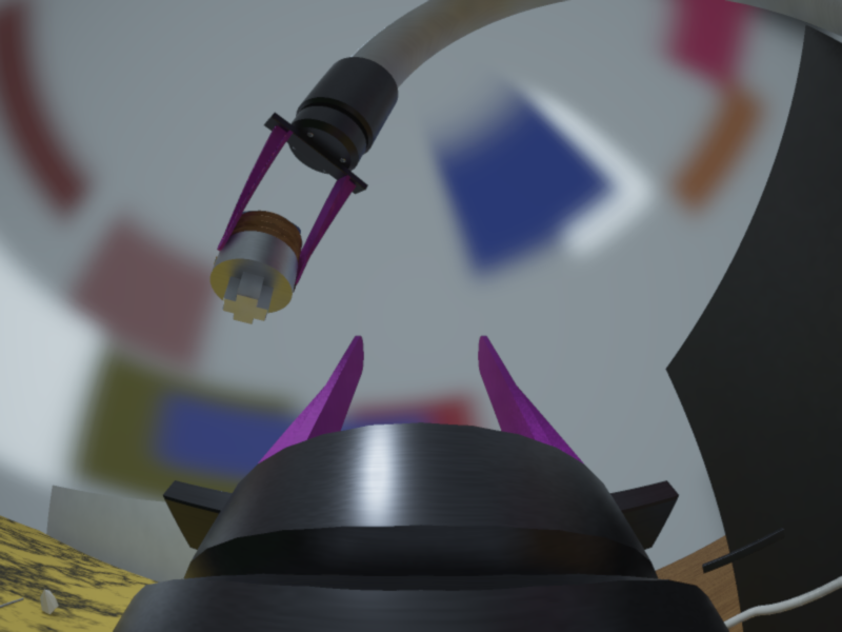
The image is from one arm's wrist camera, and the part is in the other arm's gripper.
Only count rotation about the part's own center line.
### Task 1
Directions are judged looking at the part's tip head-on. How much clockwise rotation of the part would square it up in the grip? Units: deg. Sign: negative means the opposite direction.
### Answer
20
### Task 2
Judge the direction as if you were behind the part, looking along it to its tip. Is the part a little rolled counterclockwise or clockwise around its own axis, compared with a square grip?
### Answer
Clockwise
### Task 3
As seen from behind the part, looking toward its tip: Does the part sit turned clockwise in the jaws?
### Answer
Yes
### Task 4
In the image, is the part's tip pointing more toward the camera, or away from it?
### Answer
Toward
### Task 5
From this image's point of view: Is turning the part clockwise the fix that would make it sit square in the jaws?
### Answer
Yes
